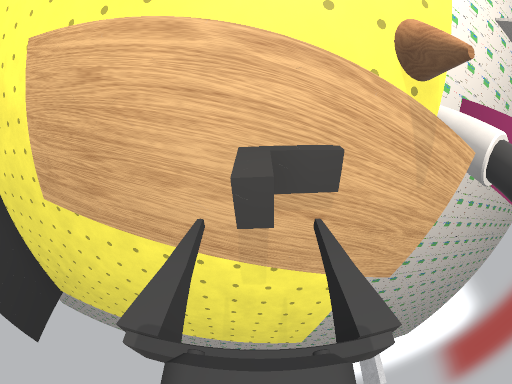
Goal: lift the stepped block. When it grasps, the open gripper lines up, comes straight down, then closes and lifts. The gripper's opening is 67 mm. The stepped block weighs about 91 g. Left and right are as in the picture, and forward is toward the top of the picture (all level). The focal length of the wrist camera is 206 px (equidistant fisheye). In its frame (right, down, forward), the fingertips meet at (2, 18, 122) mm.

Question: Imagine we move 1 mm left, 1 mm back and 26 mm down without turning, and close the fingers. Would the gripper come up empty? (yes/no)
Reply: no

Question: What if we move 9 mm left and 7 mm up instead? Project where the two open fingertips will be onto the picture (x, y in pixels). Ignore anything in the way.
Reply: (187, 228) and (301, 229)

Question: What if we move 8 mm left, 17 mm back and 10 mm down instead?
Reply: (200, 231) and (296, 231)
